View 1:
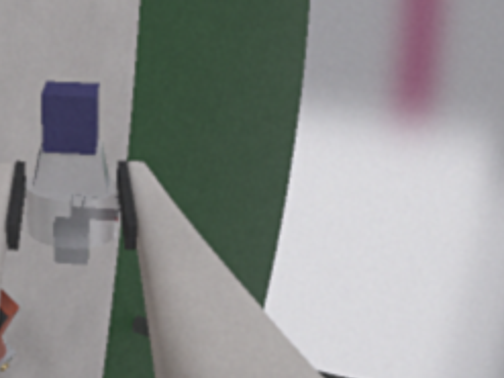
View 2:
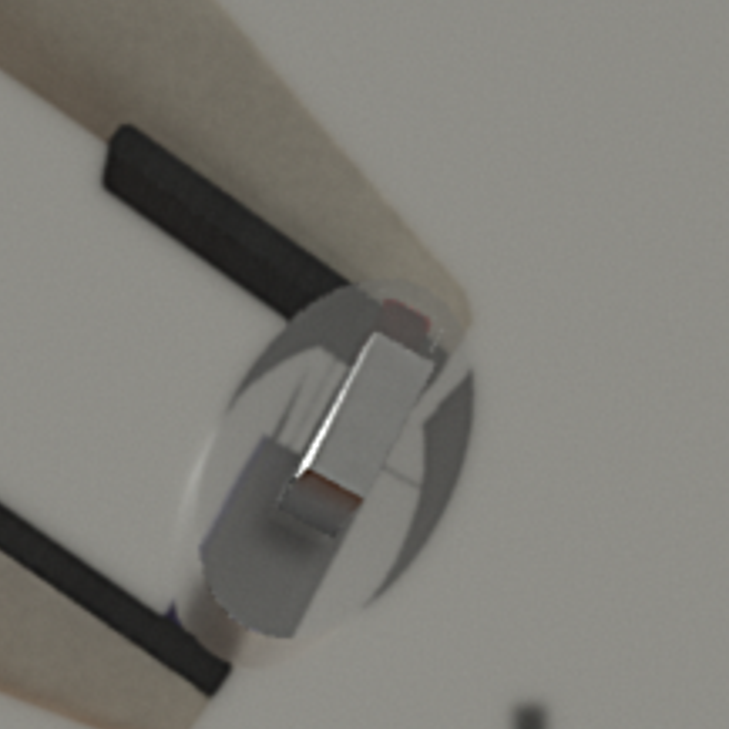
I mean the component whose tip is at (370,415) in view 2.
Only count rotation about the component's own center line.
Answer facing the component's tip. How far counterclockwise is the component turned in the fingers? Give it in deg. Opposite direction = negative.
+7
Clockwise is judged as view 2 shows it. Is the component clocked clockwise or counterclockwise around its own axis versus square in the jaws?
counterclockwise
